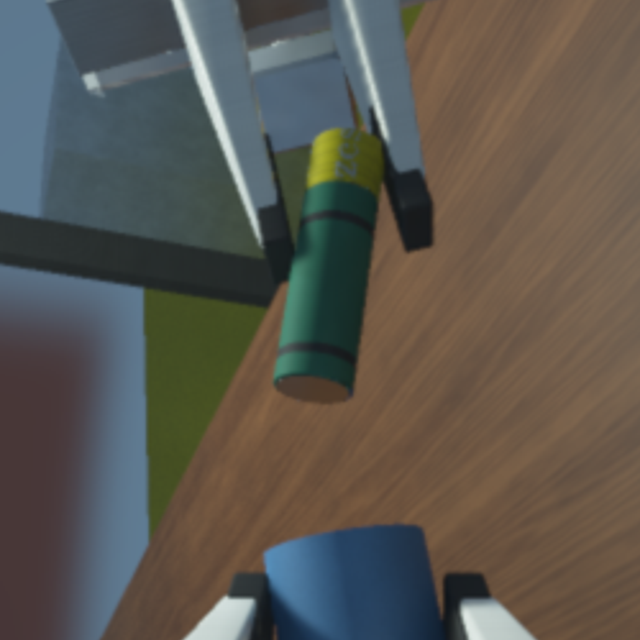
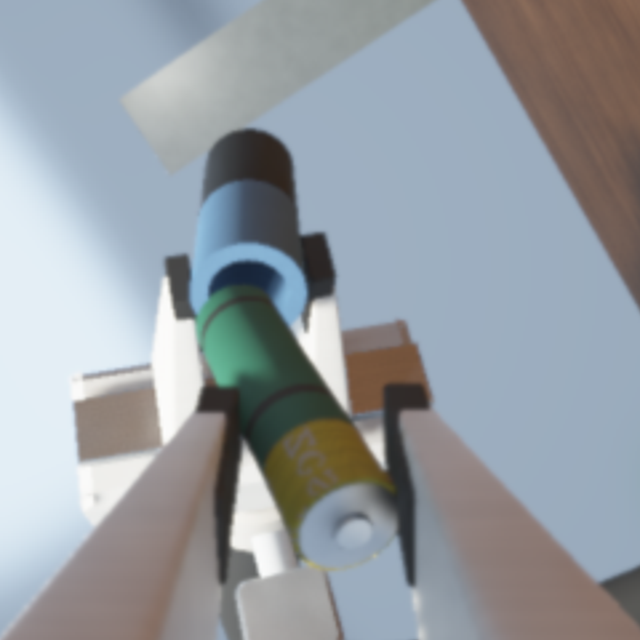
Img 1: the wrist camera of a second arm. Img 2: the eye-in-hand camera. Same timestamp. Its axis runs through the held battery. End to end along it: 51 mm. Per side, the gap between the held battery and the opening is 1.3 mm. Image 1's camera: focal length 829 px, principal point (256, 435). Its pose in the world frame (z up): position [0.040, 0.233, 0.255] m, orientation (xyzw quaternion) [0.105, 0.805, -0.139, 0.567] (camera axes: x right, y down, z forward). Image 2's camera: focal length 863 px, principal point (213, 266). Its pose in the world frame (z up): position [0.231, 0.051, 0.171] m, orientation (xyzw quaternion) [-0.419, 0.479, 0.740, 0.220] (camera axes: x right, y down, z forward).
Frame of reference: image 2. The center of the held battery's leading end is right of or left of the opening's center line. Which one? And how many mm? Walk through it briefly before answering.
Tip at (235, 321), opening at (248, 294)
Gap along the axis ≈ 29.5 mm
Pushed straight in, it lands at (238, 237)
Its miss has a component of 10.8 px left
Scale that way ≈ 4.95 px/mm
Offset = 10.8 / 4.95 = 2.2 mm
=> Left, 2.2 mm

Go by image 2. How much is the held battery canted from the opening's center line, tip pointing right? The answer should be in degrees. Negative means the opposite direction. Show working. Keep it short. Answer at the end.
Tip at (235, 321)
50 mm back along its center line: (350, 526)
If it were straight, that would be at (228, 558)
The difference has a component of 121.6 px right
At about 8.42 px/mm, that's 121.6 / 8.42 = 14.4 mm
Its back end leans asin(14.4 / 50) = 17° that way, so its tip points left
=> -17

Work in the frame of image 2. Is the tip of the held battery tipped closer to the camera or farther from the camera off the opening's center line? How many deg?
Farther, 4 degrees

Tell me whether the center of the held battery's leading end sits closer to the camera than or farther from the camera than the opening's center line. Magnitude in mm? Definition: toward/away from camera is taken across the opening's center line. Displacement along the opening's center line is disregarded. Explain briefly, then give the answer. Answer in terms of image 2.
Image 2: tip at (235, 321), opening at (248, 294)
Image 1: tip at (312, 390), opening at (343, 543)
Let g be the gap along the axis, d the offset away from image 2's camera, and s the offset to the right in image 2
s ≈ -2.2 mm
In image 2 it looks 4.6 mm out along the axis: 0.54 g + 0.84 d + 0.01 s = 4.6
In image 1 it looks 27.0 mm out along the axis: 0.99 g + 0.15 d + 0.02 s = 27.0
Solving: g = 29.3 mm, d = -13.4 mm
=> Closer, 13.4 mm
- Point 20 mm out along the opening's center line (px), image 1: (321, 417)
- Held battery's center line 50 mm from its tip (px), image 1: (348, 150)
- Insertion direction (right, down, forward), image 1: [0.14, 0.94, -0.30]
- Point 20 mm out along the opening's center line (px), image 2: (247, 352)
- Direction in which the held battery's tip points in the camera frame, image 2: [-0.25, -0.43, 0.87]
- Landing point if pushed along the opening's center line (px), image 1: (341, 556)
